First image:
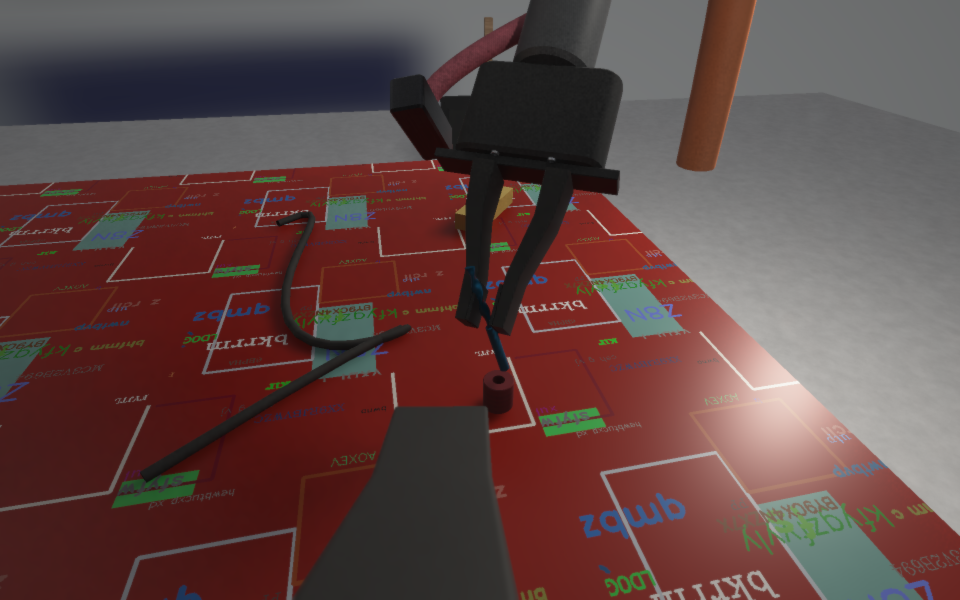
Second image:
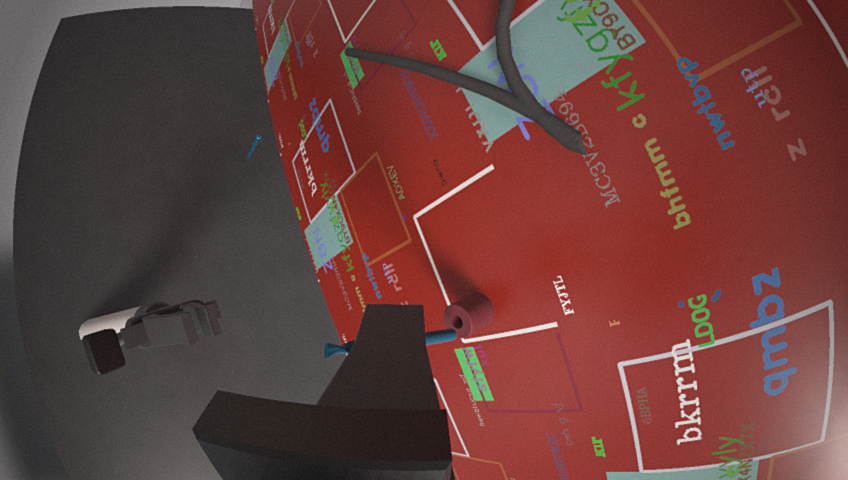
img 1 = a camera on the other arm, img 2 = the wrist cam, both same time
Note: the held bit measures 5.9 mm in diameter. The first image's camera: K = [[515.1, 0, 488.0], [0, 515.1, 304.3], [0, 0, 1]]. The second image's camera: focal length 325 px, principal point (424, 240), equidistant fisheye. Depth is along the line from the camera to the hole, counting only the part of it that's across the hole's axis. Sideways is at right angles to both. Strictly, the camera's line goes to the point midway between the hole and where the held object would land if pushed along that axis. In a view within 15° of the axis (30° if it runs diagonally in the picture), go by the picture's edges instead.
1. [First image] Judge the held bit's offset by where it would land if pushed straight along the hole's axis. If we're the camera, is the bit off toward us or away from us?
away from us
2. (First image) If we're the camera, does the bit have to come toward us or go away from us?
toward us
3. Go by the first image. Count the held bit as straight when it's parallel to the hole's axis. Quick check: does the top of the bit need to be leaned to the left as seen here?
No.
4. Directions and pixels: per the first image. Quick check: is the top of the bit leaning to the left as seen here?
Yes.
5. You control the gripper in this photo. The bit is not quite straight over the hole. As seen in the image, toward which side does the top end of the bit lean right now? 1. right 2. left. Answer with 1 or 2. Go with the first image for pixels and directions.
2
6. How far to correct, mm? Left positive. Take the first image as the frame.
3.5 mm
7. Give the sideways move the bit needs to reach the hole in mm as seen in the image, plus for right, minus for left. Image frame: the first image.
-3.5 mm
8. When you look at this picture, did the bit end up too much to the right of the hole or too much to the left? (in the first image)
right
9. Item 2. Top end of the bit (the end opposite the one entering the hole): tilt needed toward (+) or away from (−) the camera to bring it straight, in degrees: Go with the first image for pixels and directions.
6°
